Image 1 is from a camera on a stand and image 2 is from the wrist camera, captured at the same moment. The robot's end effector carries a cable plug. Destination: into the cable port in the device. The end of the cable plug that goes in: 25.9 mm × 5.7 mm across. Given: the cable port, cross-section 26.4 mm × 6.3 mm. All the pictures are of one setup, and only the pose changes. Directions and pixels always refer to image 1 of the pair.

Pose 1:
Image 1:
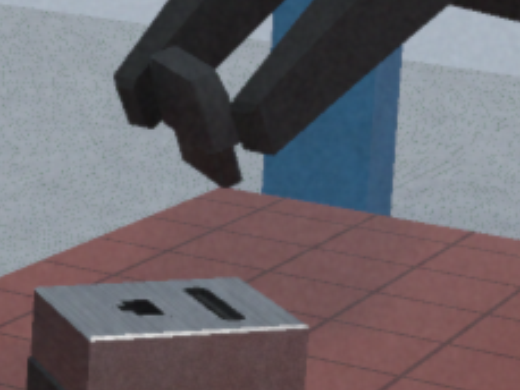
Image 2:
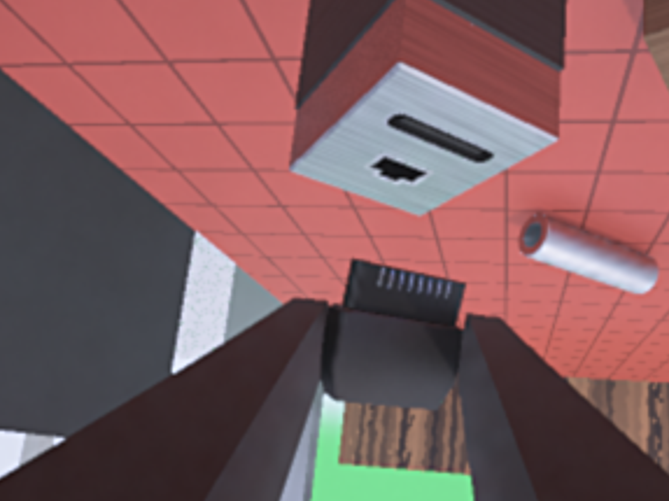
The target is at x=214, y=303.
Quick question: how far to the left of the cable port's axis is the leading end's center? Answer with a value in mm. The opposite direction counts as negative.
2.4

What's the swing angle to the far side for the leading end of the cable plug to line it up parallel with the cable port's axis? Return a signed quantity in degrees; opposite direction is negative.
-12

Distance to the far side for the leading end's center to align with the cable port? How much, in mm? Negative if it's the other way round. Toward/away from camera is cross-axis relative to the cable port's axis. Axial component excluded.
-3.9
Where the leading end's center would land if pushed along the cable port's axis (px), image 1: x=204, y=298

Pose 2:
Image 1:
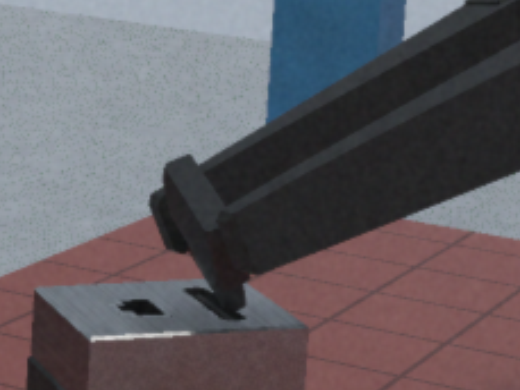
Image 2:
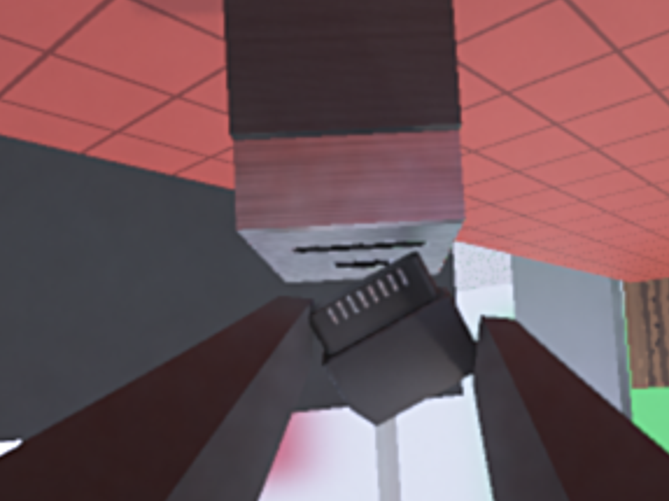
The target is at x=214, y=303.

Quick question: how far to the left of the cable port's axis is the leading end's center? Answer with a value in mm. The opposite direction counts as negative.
0.1

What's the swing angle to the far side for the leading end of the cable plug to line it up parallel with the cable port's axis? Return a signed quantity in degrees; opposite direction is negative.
-34

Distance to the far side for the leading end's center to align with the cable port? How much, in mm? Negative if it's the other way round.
-0.1
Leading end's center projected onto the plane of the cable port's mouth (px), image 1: x=213, y=303

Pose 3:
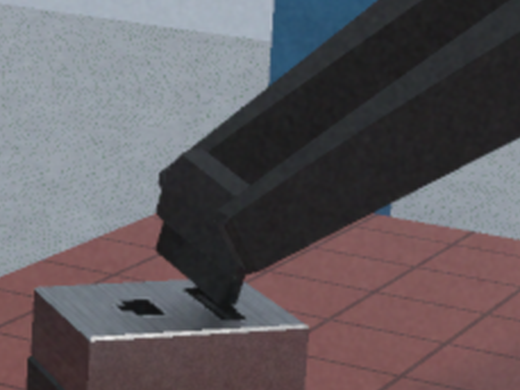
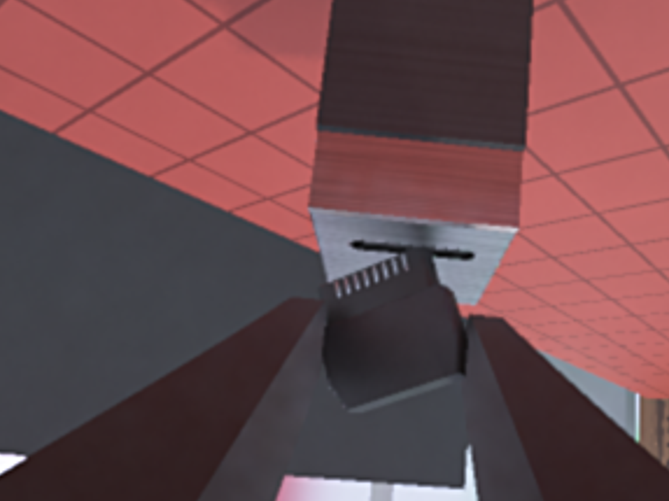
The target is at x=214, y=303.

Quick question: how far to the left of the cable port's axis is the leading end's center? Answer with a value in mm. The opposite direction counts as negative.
4.8

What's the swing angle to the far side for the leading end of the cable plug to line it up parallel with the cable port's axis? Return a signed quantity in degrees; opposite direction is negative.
-16

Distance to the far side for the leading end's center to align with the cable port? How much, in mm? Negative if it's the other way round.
-6.5
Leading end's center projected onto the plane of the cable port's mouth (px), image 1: x=194, y=294

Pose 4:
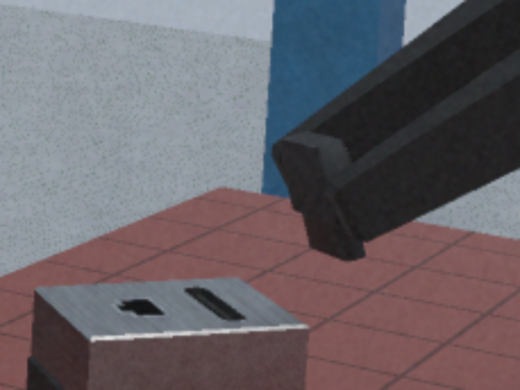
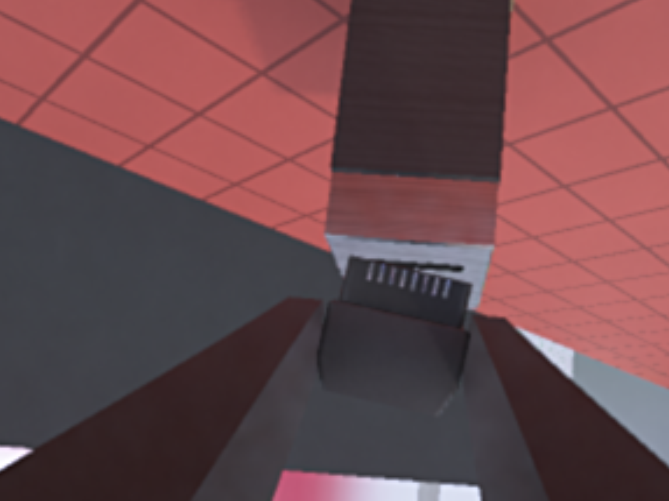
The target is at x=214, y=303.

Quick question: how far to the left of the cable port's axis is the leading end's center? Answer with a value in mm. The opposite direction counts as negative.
-28.0

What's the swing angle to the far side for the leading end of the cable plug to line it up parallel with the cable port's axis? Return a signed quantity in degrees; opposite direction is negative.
2

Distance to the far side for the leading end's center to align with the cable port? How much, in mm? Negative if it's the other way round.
-11.8
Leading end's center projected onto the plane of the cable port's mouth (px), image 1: x=334, y=299

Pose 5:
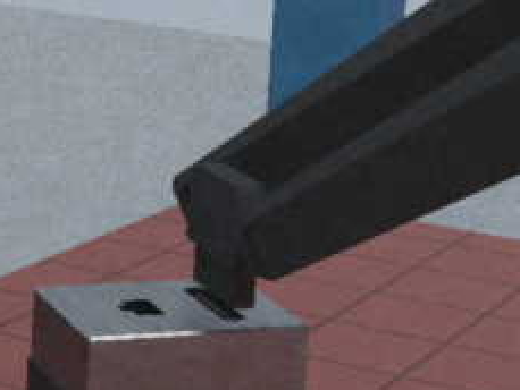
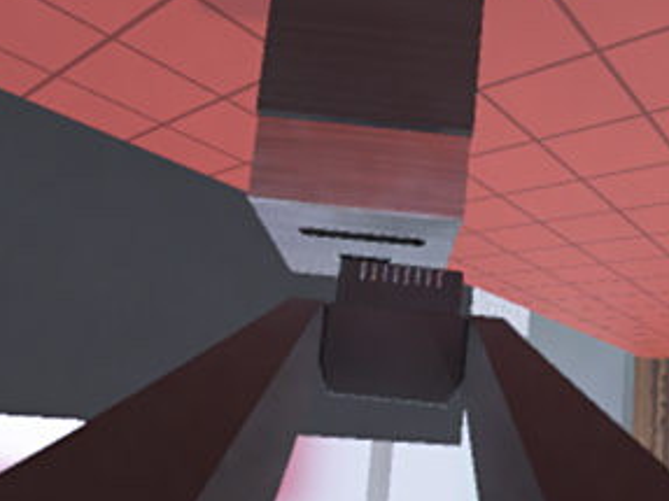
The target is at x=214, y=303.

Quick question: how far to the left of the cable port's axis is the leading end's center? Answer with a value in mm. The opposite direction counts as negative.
-1.9

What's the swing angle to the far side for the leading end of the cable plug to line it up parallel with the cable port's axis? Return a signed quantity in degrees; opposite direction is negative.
1

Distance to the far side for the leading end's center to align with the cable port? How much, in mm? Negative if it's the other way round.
8.8
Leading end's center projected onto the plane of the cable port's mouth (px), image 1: x=221, y=315
